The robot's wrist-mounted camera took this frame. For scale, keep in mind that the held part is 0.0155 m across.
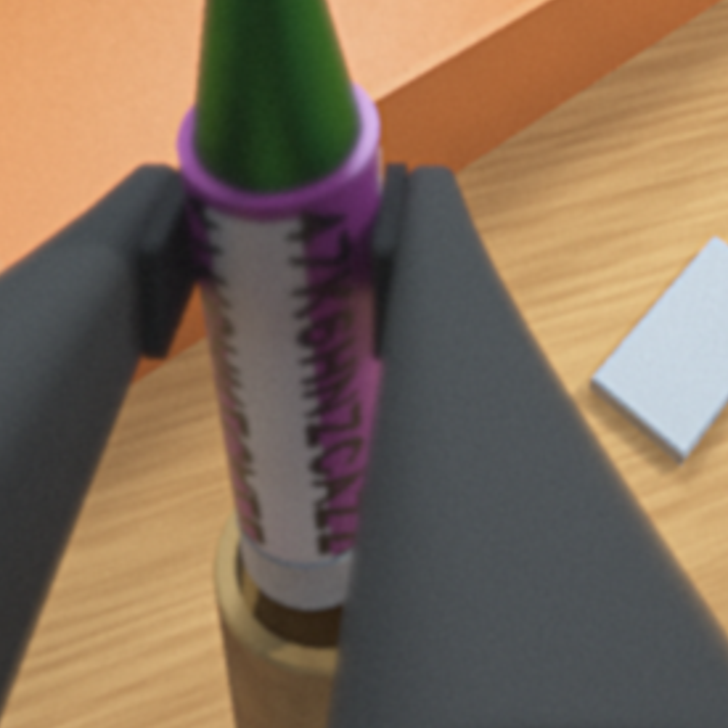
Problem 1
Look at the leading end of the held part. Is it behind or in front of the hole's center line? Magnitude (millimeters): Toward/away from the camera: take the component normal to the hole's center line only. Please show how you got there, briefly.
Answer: Leading end at (319, 533), hole at (336, 548)
Gap along the axis ≈ 3.4 mm
Pushed straight in, it lands at (321, 556)
Its miss has a component of 5.3 px toward the viewer
Scale that way ≈ 9.16 px/mm
Offset = 5.3 / 9.16 = 0.6 mm
Answer: in front, 0.6 mm

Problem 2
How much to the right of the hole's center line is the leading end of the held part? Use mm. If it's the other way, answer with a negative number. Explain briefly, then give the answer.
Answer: Leading end at (319, 533), hole at (336, 548)
Gap along the axis ≈ 3.4 mm
Pushed straight in, it lands at (321, 556)
Its miss has a component of 15.7 px to the left
Scale that way ≈ 10.03 px/mm
Offset = 15.7 / 10.03 = 1.6 mm
Answer: -1.6

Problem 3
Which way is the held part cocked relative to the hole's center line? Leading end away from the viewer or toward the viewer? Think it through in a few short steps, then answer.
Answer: If it were straight, the held part would be seen about 36° from end-on
It's seen about 30° from end-on
Its rear end leans 36 - 30 = 6° toward the viewer, so its leading end points away from the viewer
Answer: away

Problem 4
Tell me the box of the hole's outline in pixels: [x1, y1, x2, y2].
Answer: [235, 460, 437, 649]

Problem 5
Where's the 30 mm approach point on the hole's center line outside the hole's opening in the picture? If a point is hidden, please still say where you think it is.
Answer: (319, 330)

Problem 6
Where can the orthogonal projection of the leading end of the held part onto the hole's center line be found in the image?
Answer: (334, 525)
